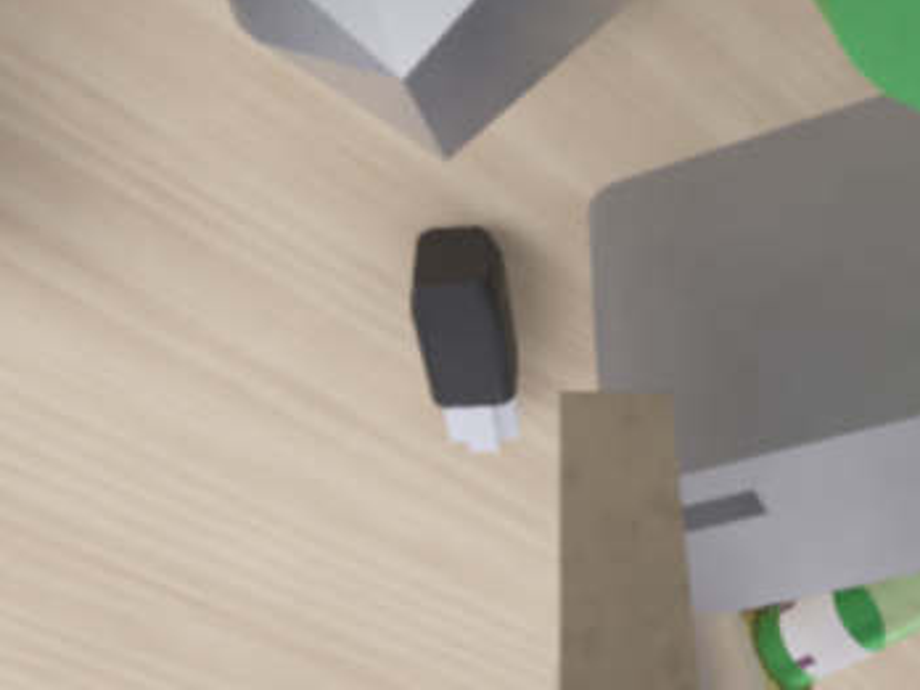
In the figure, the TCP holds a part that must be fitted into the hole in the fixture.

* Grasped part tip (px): [614, 402]
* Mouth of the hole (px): [708, 514]
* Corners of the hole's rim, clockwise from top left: [648, 514], [753, 489], [769, 513], [666, 537]
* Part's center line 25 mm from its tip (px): [626, 640]
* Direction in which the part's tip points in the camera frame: [0.02, -0.59, 0.81]
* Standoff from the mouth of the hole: 1.7 mm
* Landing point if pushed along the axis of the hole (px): [613, 388]
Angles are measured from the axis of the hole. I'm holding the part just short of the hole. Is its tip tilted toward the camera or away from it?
Away from the camera.
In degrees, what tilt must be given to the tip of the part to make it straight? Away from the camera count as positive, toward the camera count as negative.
-2.8°
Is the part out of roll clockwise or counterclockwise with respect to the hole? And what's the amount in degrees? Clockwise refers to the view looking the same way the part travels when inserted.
Clockwise, 25.3 degrees
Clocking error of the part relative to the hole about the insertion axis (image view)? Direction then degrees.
CW 25.3 deg
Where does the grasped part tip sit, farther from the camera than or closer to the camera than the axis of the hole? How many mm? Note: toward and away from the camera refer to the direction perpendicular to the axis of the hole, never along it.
Closer, 26.6 mm
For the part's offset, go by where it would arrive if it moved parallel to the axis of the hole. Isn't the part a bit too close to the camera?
Yes
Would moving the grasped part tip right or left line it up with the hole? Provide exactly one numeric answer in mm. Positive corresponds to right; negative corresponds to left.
9.2
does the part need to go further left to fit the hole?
no
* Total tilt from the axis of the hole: 3.0 degrees
